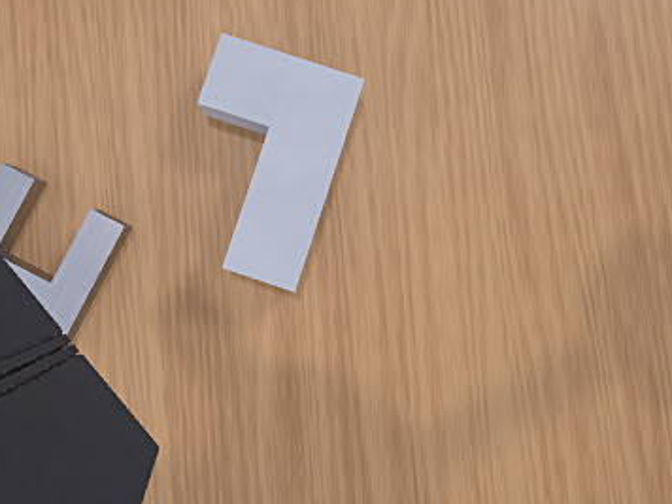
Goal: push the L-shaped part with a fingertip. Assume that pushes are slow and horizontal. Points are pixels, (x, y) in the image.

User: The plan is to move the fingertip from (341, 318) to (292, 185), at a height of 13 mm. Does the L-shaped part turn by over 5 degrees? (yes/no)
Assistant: yes
